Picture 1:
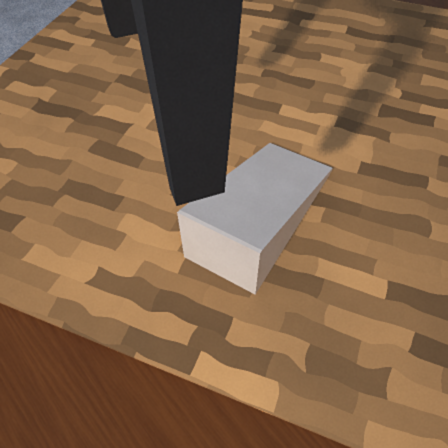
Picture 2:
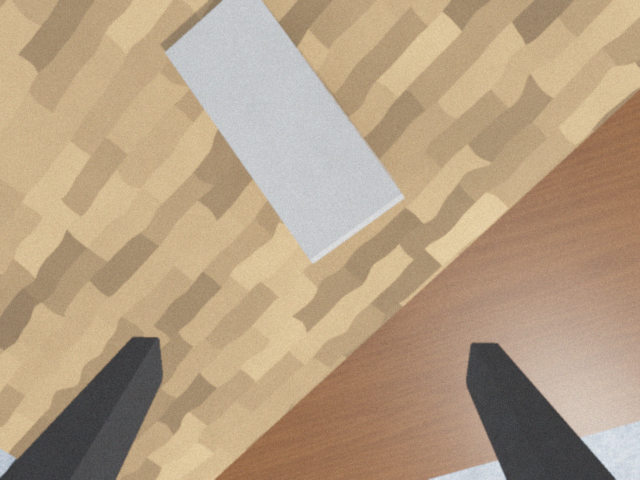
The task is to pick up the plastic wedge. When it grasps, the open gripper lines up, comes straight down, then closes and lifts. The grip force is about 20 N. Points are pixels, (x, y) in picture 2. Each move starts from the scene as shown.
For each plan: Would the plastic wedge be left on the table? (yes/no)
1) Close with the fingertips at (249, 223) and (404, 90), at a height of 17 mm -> no
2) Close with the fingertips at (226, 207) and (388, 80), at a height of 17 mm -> no
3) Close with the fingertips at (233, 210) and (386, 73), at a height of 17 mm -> no
